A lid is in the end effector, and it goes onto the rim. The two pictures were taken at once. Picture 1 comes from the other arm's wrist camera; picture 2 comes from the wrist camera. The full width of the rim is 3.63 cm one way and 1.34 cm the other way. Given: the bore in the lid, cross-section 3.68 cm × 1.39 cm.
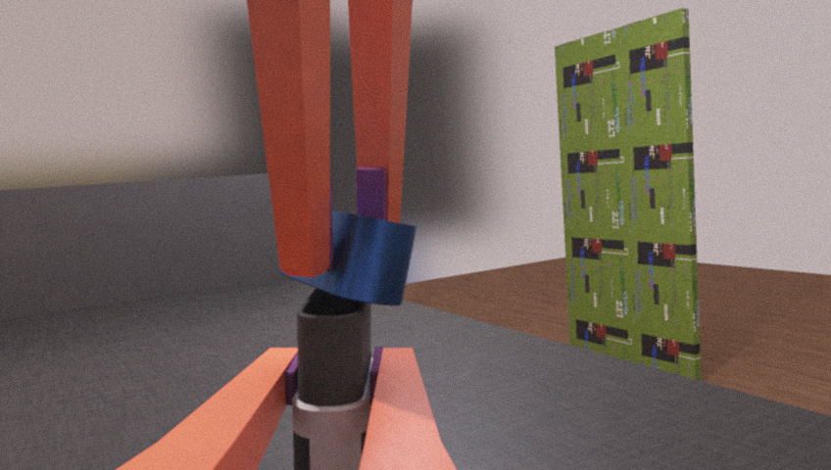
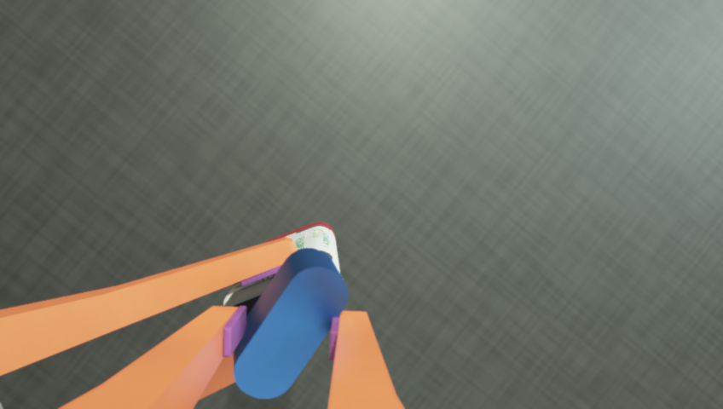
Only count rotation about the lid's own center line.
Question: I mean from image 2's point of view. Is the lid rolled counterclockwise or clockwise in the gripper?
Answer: Clockwise
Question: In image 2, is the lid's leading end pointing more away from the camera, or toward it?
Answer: Away
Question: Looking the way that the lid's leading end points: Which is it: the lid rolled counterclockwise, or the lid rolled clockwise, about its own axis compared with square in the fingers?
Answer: Clockwise
